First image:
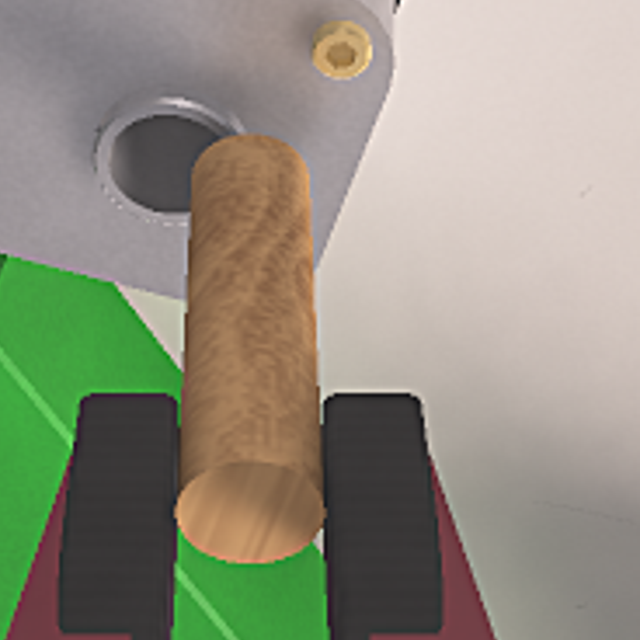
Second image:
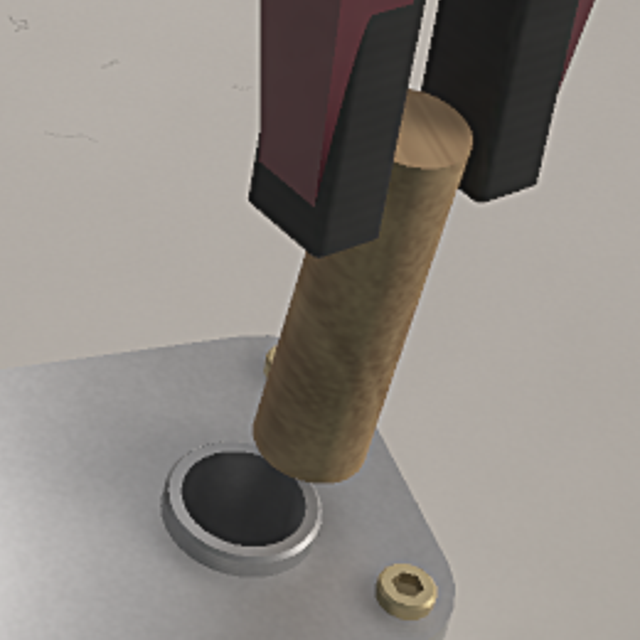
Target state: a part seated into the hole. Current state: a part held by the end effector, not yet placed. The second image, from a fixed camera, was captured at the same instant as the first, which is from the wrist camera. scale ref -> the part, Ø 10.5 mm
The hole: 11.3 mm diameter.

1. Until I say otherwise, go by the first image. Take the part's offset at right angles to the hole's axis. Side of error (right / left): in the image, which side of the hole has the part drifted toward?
Right

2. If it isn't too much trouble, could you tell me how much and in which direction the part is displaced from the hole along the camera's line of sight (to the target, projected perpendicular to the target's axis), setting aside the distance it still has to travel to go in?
1.8 mm toward the camera

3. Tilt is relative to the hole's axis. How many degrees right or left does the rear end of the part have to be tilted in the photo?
4° left.
